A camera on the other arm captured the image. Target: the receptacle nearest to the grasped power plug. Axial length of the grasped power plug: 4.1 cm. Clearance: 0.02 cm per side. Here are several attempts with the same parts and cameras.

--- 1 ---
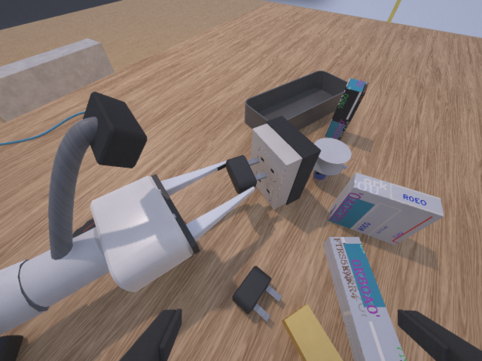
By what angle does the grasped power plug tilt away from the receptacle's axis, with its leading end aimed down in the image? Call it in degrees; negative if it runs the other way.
4
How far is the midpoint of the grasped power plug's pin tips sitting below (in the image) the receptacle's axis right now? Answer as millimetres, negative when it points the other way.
0
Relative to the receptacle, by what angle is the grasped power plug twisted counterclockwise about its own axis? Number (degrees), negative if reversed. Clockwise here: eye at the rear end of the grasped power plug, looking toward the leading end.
-13
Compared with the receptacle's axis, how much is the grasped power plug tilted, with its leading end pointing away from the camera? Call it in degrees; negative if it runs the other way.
-4
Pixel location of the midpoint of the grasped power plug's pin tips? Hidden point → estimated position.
x=262, y=167
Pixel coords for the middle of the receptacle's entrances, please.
x=267, y=165
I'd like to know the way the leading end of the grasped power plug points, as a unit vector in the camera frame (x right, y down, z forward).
[0.92, -0.32, 0.24]

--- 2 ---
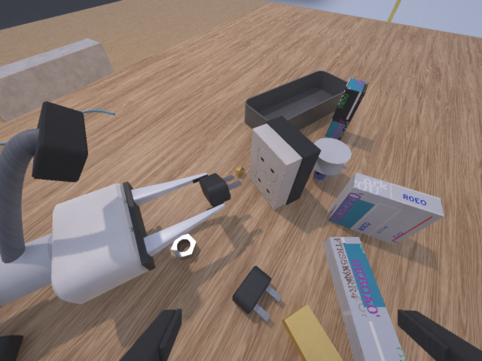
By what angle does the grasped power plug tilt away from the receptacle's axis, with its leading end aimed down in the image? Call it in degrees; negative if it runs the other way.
1
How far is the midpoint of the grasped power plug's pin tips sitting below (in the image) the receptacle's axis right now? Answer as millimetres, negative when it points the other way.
1
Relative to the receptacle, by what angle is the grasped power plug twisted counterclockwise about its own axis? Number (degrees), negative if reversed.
29
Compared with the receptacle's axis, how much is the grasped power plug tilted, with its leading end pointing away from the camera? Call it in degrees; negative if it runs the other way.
-1
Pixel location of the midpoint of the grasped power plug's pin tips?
x=236, y=179
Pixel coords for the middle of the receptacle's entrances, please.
x=267, y=165
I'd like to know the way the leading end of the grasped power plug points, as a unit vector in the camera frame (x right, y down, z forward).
[0.88, -0.37, 0.29]

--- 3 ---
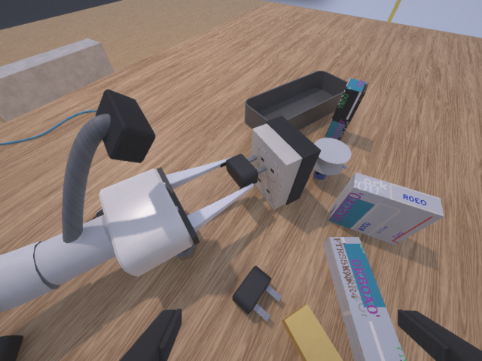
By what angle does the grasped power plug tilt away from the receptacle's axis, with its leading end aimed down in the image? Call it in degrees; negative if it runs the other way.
-2
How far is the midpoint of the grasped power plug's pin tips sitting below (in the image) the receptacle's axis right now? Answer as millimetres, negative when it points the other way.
-7
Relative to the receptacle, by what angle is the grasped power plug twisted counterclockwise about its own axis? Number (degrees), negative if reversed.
2
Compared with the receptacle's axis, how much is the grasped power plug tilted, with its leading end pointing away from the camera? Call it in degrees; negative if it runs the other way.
2
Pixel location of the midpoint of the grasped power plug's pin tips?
x=260, y=162
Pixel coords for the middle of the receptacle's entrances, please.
x=267, y=165
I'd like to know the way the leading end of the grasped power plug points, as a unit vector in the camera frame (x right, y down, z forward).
[0.84, -0.42, 0.34]

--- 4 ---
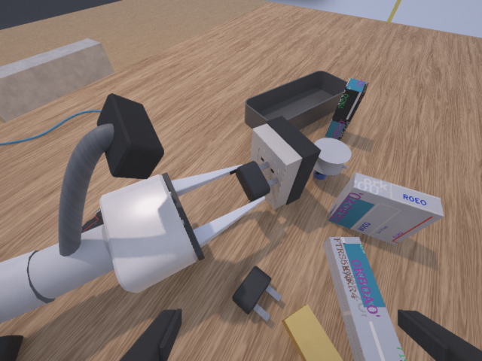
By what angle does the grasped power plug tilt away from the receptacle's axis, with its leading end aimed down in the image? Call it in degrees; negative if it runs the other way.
0
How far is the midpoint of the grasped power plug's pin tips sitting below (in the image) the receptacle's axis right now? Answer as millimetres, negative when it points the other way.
11
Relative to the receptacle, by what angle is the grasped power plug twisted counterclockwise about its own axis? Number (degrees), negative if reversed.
-22
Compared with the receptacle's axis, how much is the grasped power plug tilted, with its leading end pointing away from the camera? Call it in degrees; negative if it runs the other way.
0
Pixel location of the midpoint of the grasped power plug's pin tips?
x=273, y=171
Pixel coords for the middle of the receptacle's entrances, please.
x=267, y=165
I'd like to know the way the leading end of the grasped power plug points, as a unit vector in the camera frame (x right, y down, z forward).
[0.87, -0.39, 0.31]

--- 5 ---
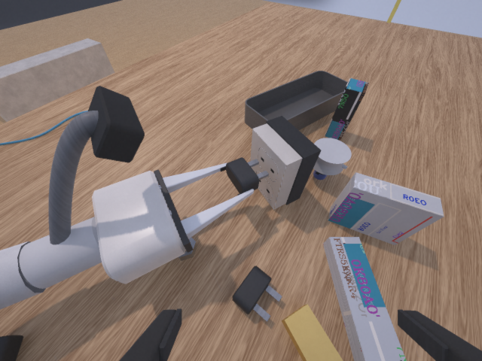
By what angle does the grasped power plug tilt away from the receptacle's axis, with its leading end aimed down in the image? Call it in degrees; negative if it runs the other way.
0
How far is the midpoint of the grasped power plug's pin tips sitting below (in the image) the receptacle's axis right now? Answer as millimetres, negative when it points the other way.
0
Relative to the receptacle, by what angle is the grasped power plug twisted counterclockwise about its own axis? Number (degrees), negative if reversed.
0
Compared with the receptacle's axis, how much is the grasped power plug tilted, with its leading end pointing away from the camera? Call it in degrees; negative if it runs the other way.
0
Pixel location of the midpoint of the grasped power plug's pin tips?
x=262, y=167
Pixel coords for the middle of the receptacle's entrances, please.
x=267, y=165
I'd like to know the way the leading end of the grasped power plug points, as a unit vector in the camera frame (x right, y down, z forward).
[0.87, -0.38, 0.31]

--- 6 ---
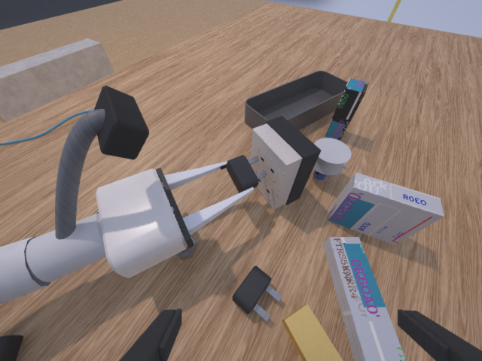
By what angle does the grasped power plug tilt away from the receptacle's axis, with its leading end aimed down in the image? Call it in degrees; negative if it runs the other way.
0
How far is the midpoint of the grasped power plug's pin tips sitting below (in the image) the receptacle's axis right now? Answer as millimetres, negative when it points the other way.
-2
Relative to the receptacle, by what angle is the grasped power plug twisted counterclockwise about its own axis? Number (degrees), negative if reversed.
-19
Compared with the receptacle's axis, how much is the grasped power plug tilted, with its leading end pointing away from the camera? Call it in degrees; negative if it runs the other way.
0
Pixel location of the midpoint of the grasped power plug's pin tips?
x=262, y=165
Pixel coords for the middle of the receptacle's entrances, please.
x=267, y=165
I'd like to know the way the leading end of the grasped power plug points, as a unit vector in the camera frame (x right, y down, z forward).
[0.87, -0.39, 0.31]

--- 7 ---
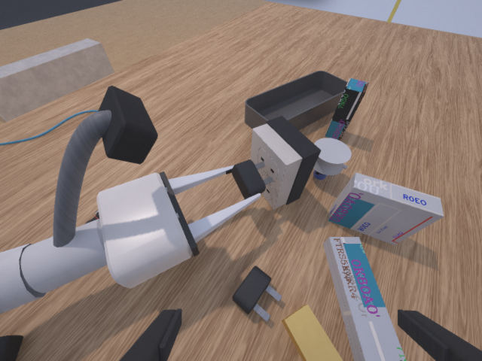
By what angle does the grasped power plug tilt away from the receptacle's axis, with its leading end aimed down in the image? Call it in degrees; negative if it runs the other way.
2
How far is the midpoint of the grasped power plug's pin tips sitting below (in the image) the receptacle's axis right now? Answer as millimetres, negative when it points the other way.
8
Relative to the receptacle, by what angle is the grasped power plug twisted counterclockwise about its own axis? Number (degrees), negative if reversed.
-20
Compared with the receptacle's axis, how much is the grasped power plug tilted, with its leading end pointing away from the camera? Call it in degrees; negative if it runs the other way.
5
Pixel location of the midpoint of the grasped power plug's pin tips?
x=268, y=171
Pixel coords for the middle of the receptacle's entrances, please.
x=267, y=165
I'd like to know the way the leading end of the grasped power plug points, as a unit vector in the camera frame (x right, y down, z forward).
[0.86, -0.34, 0.39]
